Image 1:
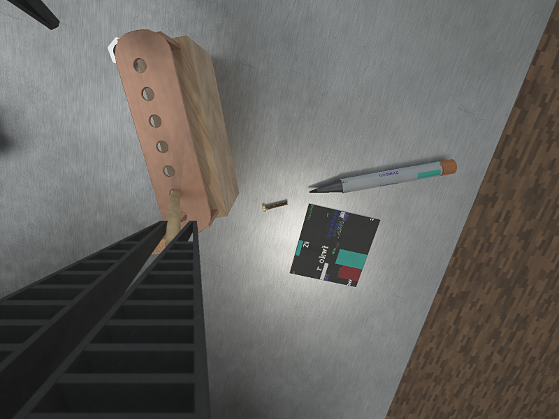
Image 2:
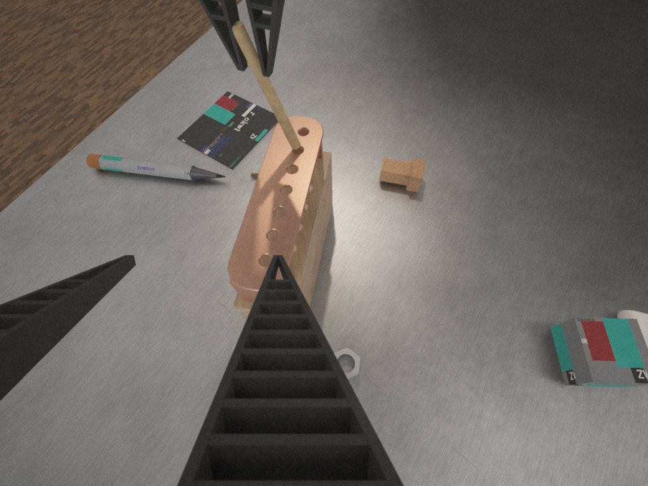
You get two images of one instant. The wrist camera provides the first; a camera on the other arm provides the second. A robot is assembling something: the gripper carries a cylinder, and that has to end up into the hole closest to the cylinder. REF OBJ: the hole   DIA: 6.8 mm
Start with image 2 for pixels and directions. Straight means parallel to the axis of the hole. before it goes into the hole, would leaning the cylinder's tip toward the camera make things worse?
yes
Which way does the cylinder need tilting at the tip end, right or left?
Left
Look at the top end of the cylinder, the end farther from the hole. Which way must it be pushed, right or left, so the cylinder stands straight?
Right
